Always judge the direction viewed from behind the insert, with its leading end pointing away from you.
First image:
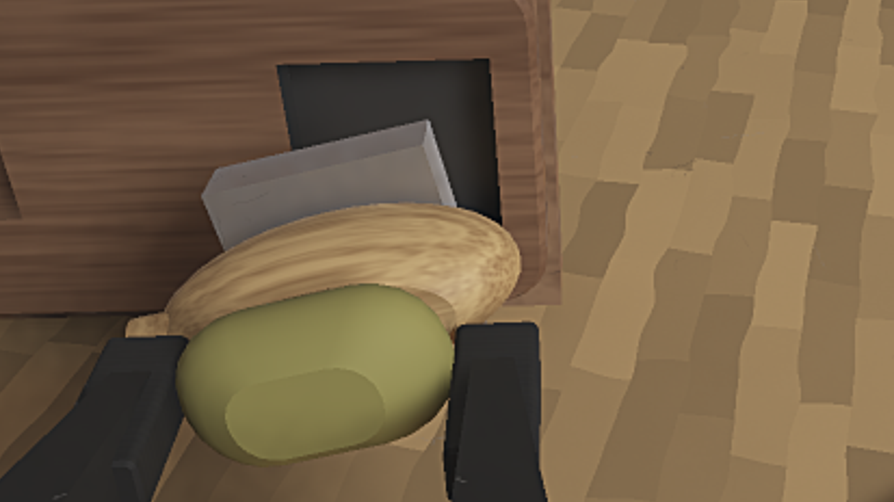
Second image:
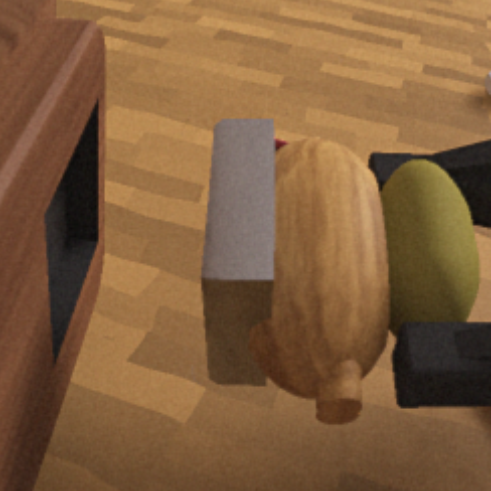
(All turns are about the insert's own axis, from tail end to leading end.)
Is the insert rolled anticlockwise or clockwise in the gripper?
anticlockwise

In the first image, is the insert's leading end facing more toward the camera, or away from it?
away
